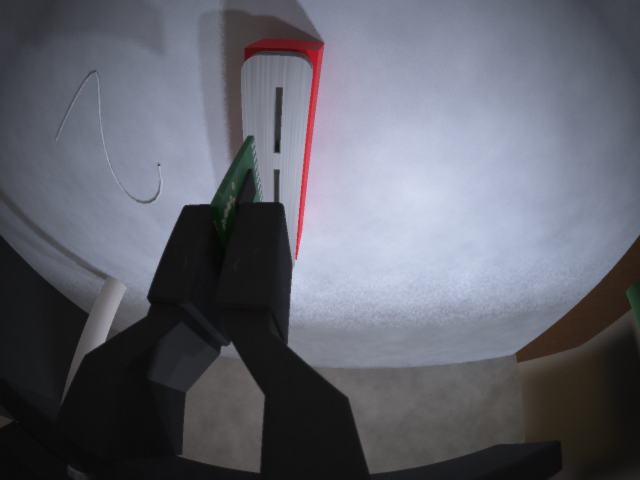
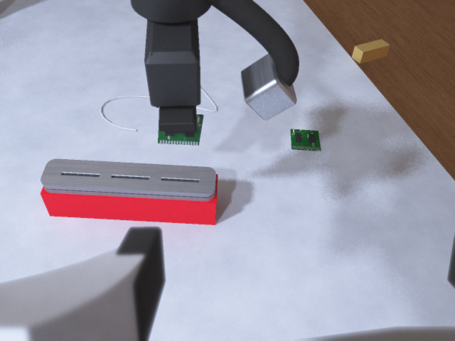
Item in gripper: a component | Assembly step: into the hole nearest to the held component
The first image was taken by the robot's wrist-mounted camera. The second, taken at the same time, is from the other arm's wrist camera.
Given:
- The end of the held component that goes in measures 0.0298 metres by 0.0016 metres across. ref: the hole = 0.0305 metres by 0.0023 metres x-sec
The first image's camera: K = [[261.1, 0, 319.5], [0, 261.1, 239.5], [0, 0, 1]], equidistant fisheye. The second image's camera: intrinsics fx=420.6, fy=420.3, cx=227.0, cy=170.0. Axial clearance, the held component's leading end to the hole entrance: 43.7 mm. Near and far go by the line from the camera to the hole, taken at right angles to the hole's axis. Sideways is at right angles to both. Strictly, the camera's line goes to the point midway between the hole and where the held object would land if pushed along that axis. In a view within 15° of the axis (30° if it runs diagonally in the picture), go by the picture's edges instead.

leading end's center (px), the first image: (258, 184)
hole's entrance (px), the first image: (277, 122)
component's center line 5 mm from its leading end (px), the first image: (255, 194)
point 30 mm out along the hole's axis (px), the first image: (265, 160)
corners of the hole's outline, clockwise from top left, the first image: (276, 87), (281, 88), (279, 152), (274, 152)
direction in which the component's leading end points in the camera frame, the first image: [-0.02, -0.69, 0.72]
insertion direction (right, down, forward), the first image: [0.00, -0.77, 0.63]
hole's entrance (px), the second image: (180, 179)
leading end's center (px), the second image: (178, 143)
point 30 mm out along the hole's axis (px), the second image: (178, 155)
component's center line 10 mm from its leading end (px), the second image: (179, 134)
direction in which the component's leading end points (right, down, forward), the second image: [-0.16, 0.60, 0.78]
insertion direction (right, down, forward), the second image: [-0.04, 0.62, 0.78]
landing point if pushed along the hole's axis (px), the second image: (181, 180)
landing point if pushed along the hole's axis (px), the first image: (277, 119)
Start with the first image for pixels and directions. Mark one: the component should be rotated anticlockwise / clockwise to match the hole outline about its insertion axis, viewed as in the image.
clockwise
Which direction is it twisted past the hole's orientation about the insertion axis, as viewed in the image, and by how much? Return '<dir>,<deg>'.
counterclockwise,6.8
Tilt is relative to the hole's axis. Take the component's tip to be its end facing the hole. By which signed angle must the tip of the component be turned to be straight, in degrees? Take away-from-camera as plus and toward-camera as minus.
-7.0°
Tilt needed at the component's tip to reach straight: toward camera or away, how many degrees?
Toward, 7.0°
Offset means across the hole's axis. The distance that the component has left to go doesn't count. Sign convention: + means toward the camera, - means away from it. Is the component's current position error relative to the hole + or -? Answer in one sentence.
The error is +.
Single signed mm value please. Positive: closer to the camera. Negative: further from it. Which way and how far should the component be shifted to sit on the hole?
-1.0
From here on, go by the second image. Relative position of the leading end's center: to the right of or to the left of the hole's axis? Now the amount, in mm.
right, 1.0 mm
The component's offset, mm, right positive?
1.0 mm
